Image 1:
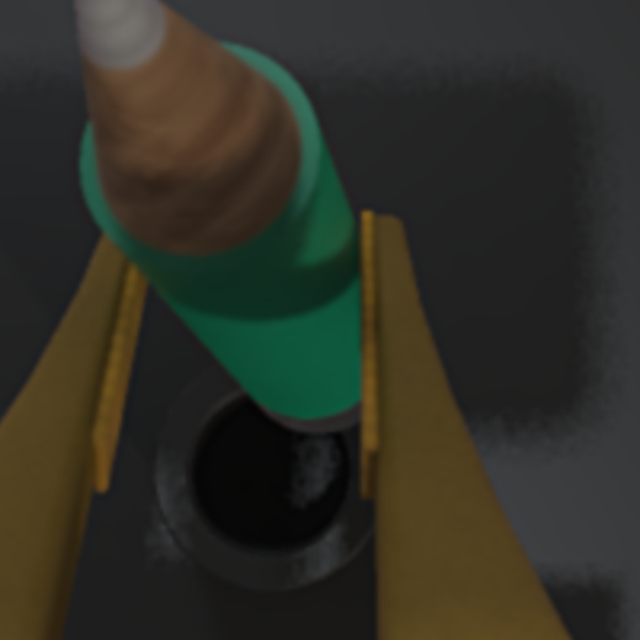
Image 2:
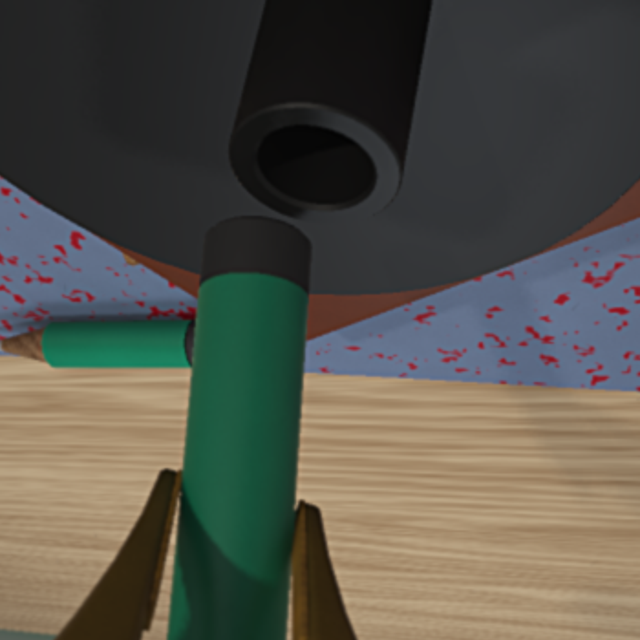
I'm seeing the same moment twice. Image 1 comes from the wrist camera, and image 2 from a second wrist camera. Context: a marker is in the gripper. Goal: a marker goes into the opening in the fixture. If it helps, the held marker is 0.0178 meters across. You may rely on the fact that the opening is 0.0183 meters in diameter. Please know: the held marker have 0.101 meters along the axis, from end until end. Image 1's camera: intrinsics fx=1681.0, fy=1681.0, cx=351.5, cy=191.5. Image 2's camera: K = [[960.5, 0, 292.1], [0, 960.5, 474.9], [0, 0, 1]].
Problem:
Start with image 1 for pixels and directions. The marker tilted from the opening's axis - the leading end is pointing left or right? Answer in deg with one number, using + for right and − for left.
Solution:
+8.0

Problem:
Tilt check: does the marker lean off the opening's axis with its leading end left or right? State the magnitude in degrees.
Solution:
8.0 degrees right

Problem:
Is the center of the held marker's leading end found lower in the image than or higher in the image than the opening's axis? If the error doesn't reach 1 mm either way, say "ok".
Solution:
Higher

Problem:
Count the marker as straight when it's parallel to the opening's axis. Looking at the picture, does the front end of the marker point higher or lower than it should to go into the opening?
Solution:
lower

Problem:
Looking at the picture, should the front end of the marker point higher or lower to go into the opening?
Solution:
higher

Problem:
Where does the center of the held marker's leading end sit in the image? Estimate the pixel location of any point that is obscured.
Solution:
(321, 356)

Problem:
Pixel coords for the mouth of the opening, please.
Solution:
(271, 469)

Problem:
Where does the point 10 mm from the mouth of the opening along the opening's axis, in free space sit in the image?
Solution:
(269, 466)

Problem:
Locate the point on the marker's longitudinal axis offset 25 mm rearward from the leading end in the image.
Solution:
(289, 302)

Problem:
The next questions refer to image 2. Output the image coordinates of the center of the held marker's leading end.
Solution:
(258, 239)

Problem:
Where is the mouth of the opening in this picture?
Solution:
(314, 170)

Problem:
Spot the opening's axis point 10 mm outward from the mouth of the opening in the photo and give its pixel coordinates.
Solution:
(302, 223)

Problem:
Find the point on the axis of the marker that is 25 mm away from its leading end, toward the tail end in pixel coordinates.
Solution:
(247, 384)

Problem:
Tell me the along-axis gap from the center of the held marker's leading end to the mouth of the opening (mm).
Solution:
6

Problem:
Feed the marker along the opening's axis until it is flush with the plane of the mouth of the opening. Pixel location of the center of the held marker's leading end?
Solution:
(265, 207)

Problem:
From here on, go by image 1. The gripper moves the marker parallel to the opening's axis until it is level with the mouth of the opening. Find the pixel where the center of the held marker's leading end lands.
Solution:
(321, 360)

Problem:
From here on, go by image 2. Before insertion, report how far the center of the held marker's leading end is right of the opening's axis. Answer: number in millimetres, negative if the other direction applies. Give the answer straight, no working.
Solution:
-6

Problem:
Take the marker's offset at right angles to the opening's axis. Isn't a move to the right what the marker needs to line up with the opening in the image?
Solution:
Yes
